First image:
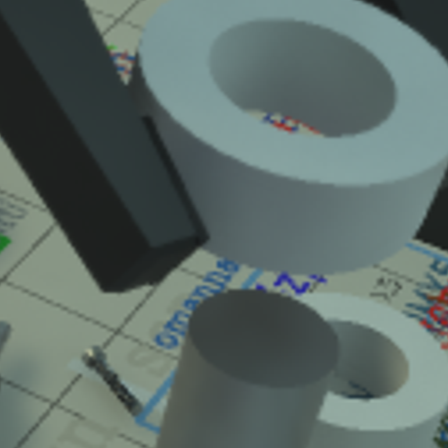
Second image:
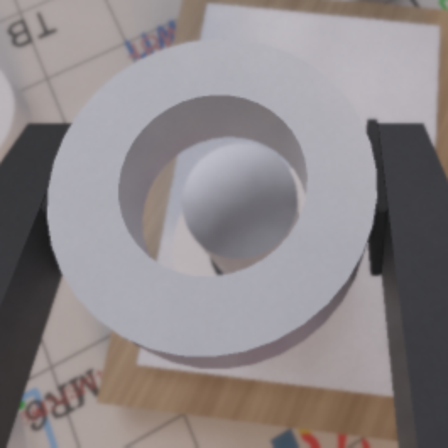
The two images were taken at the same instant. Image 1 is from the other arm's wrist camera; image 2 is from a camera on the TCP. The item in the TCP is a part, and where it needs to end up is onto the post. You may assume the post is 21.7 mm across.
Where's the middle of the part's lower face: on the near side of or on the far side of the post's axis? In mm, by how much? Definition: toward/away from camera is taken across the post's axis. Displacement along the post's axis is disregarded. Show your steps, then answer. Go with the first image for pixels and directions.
The first image: leading end at [268, 168], post at [263, 336]
The second image: leading end at [225, 213], post at [239, 199]
Let g be the gap along the axis, d the offset away from the first image's camera, and s the offset to the right in the first image
s ≈ -5.9 mm
In the first image it looks 22.3 mm out along the axis: 0.78 g + 0.63 d + 0.01 s = 22.3
In the second image it looks -2.8 mm across the axis (right is positive): -0.95 d - 0.32 s = -2.8
Solving: g = 24.7 mm, d = 4.9 mm
So: Far side, 4.9 mm
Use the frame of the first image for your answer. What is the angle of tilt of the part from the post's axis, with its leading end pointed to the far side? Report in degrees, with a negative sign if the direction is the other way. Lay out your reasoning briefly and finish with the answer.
If it were straight, the part would be seen about 56° from end-on
It's seen about 53° from end-on
Its upper end leans 56 - 53 = 3° to the near side, so its leading end points to the far side
So: +3
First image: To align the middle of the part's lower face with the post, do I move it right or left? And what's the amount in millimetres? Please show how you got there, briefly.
Leading end at [268, 168], post at [263, 336]
Gap along the axis ≈ 24.7 mm
Pushed straight on, it lands at [229, 305]
Its miss has a component of 42.1 px left
Scale that way ≈ 7.08 px/mm
Offset = 42.1 / 7.08 = 5.9 mm
So: Right, 5.9 mm
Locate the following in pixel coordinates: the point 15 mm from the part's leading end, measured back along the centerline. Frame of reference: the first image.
[300, 80]
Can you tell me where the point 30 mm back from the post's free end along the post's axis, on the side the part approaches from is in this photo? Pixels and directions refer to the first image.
[315, 167]
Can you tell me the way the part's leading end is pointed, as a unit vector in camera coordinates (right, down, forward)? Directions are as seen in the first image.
[-0.10, 0.66, 0.74]
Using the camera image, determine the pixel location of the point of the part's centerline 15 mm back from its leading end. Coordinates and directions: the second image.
[213, 181]
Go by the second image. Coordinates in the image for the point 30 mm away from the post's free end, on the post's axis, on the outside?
[222, 154]
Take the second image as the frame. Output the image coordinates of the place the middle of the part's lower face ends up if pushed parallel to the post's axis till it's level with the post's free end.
[239, 241]
